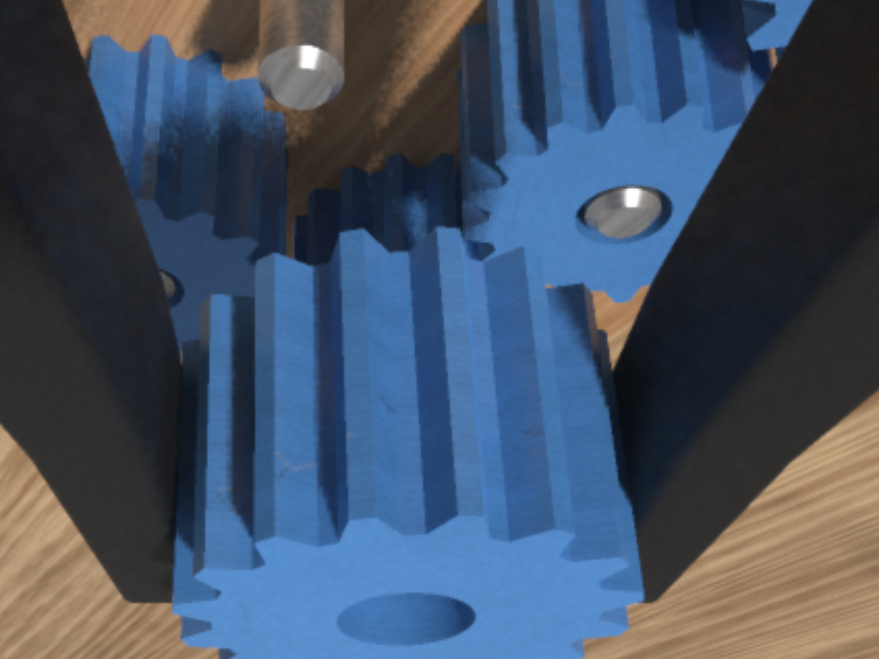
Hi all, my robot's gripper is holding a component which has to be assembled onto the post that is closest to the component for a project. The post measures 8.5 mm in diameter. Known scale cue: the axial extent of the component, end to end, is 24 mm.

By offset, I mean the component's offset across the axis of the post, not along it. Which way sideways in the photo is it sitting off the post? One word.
right
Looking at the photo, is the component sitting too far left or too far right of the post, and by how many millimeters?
Too far right, 8.6 mm
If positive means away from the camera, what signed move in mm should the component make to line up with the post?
+2.2 mm
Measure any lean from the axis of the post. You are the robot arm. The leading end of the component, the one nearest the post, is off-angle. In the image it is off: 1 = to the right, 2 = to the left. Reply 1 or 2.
2
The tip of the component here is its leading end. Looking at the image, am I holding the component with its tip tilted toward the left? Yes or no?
Yes
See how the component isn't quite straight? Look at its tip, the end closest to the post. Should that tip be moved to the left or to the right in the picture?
Right
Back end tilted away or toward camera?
toward
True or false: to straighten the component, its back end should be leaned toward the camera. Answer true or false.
false
